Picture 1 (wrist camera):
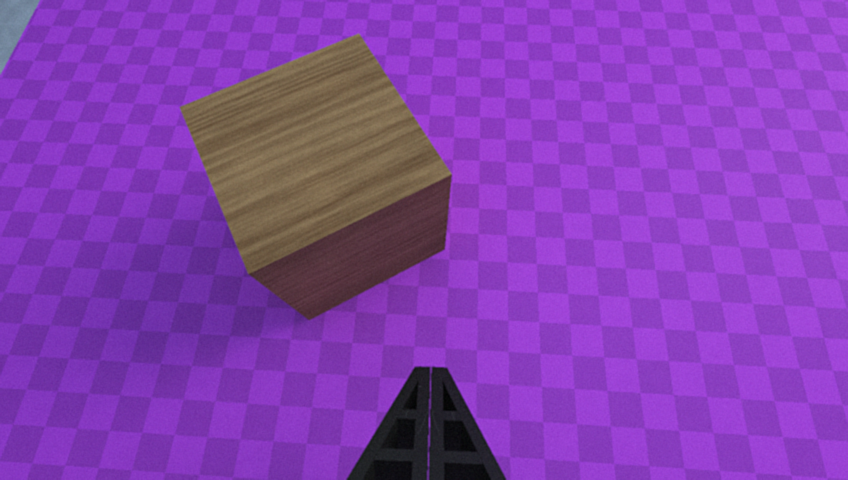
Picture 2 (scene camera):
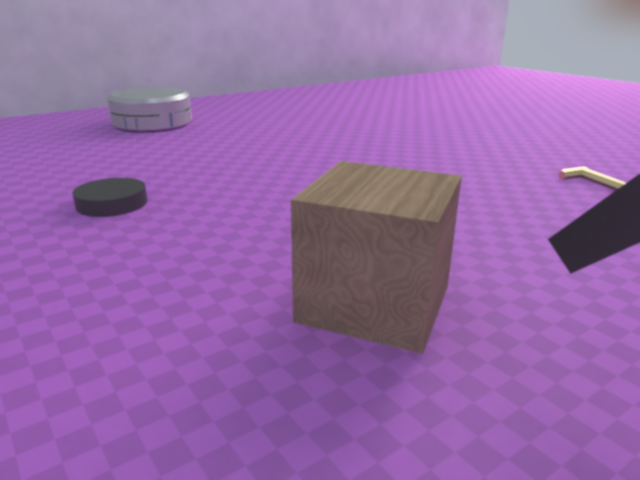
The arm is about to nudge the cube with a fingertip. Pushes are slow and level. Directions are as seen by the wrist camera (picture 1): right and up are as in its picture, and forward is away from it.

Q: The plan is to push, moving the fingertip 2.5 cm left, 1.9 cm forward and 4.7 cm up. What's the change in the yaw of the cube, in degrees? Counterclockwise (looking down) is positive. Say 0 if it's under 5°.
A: 0

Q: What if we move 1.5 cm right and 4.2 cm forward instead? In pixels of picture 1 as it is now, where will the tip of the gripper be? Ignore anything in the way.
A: (471, 350)

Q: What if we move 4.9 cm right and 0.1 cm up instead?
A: (620, 387)

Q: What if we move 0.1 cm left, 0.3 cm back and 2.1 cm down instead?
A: (427, 479)

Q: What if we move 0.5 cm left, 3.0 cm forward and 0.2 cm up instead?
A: (414, 352)

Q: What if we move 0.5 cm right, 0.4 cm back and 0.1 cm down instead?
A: (452, 400)

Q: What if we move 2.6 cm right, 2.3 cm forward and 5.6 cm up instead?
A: (513, 184)
